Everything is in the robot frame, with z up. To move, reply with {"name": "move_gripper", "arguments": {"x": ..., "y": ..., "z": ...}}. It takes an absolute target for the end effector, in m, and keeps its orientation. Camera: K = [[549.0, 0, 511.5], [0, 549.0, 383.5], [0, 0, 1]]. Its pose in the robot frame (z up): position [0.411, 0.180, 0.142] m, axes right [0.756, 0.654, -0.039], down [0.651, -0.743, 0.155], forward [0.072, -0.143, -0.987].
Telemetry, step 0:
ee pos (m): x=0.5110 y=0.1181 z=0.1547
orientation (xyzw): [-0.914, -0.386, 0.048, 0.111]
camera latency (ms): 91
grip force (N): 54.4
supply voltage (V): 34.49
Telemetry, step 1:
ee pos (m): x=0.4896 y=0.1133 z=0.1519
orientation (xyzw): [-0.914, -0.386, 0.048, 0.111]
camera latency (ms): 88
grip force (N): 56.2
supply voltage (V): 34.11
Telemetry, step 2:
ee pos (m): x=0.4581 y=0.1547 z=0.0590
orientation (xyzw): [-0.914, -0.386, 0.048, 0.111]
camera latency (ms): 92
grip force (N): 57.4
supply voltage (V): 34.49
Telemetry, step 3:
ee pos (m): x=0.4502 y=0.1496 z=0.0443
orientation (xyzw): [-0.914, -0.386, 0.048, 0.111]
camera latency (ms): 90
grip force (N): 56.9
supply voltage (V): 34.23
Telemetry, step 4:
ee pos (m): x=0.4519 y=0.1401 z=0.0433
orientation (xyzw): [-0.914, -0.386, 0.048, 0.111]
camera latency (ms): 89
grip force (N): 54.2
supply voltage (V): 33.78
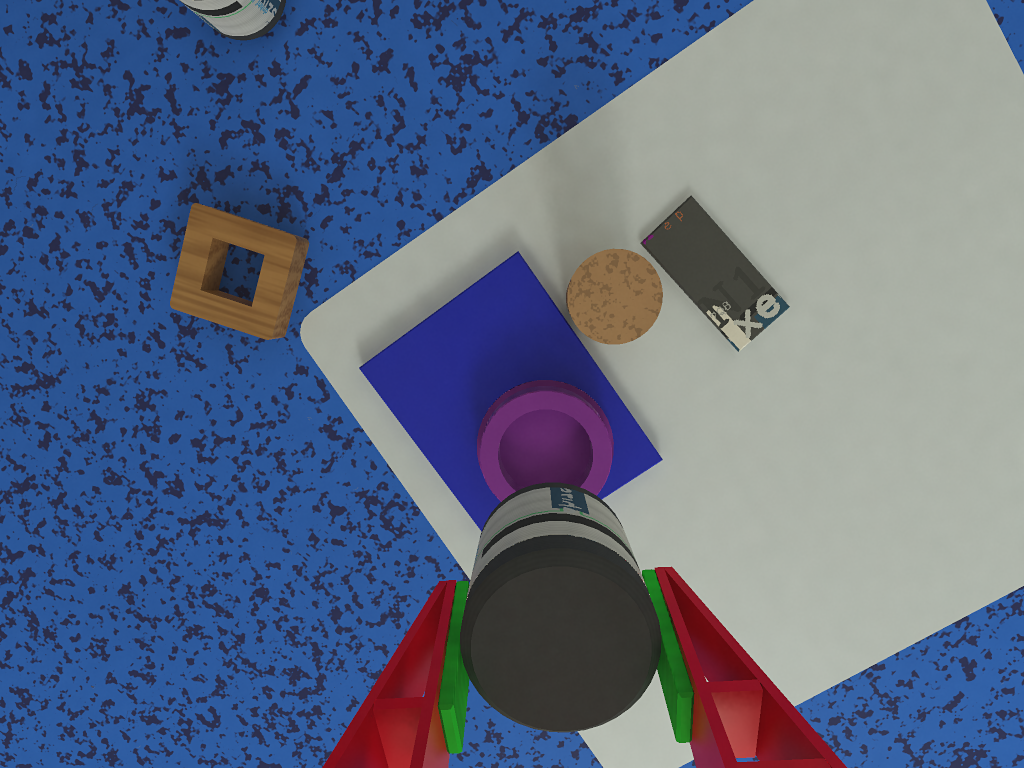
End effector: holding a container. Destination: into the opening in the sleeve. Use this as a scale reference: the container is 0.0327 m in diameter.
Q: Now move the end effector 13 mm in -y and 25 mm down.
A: {"name": "move_gripper", "arguments": {"x": 0.4519, "y": 0.1271, "z": 0.0183}}

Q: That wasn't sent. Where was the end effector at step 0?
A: x=0.5110 y=0.1181 z=0.1547

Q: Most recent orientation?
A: [-0.914, -0.386, 0.048, 0.111]

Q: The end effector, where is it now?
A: x=0.4519 y=0.1401 z=0.0433

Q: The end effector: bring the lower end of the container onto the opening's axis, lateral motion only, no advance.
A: {"name": "move_gripper", "arguments": {"x": 0.4523, "y": 0.1397, "z": 0.0433}}
